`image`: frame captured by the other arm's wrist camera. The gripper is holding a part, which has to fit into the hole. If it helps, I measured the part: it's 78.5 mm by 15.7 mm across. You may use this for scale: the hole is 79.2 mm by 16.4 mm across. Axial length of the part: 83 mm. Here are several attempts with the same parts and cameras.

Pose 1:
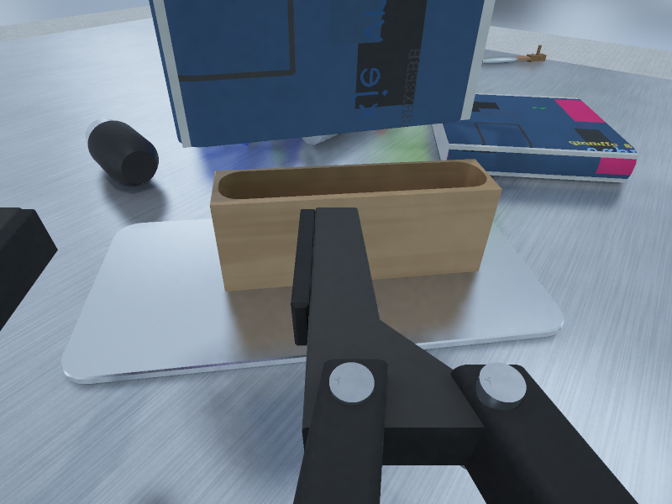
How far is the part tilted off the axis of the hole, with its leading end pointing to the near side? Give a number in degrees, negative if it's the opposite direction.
0
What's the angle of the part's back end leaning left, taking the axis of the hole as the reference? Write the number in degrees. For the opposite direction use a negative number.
0

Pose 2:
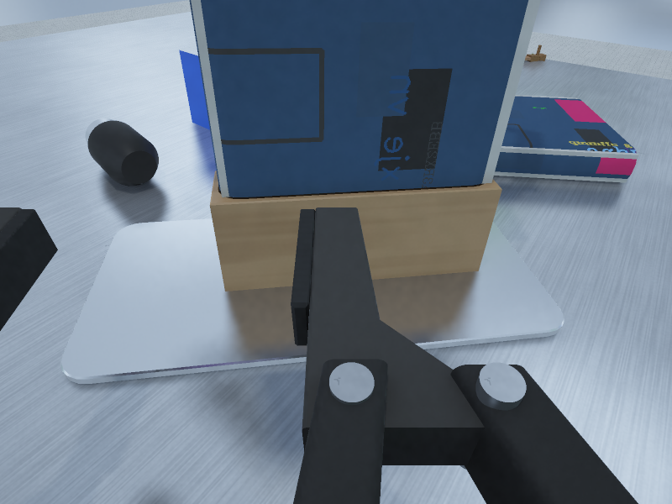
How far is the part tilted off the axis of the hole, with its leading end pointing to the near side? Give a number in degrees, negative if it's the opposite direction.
0
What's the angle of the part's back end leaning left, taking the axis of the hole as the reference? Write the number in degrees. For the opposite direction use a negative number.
0

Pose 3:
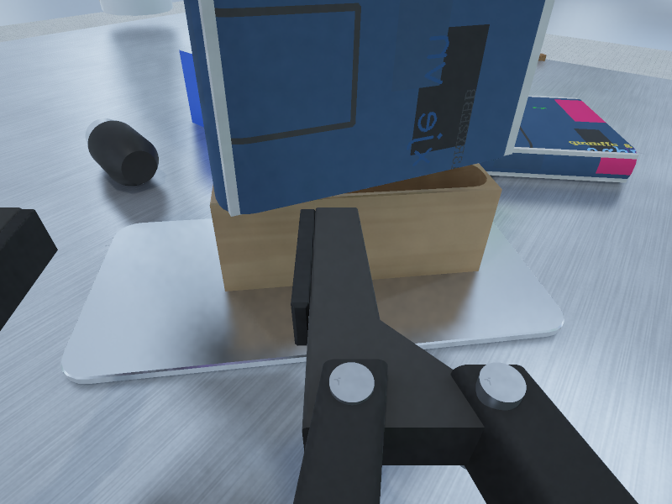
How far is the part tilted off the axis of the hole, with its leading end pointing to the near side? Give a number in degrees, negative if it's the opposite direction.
+1
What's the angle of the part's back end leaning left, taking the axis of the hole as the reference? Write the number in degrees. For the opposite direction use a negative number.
0

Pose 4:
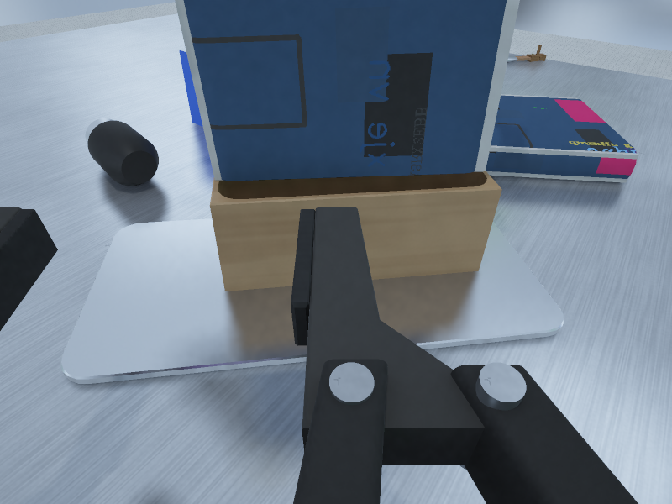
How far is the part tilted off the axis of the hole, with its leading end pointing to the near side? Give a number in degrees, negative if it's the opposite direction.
-1
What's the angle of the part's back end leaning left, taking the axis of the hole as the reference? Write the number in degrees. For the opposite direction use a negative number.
+3

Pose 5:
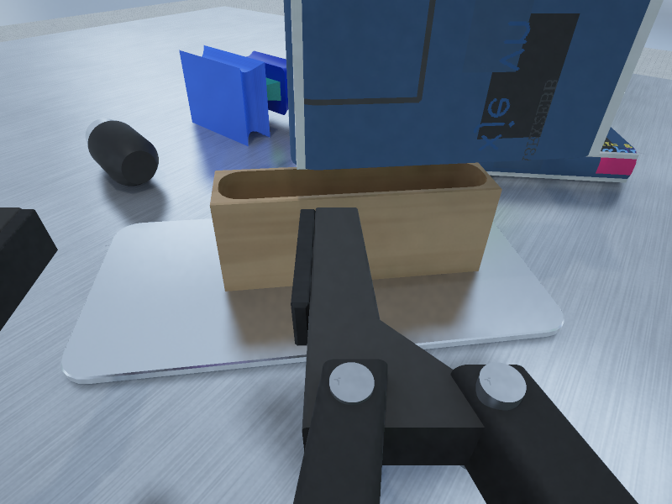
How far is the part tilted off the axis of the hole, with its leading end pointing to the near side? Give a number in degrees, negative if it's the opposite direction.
0
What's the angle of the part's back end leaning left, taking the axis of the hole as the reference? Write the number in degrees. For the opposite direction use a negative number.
0

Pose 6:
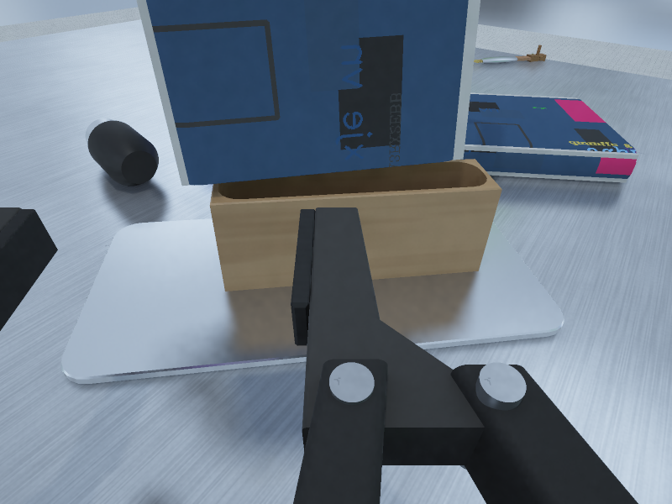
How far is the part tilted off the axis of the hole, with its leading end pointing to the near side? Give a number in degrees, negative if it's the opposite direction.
+6
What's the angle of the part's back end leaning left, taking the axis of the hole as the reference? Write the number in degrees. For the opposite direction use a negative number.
+4
